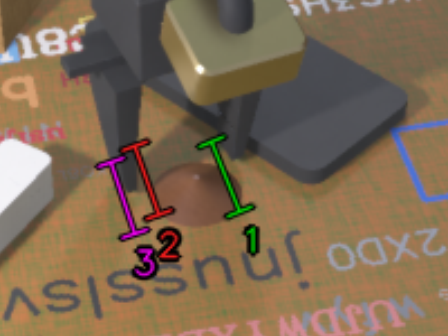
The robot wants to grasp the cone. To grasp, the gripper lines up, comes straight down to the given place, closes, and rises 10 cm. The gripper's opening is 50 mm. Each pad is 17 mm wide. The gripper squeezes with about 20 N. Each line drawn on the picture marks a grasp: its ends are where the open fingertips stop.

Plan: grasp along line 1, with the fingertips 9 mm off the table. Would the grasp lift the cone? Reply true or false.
false
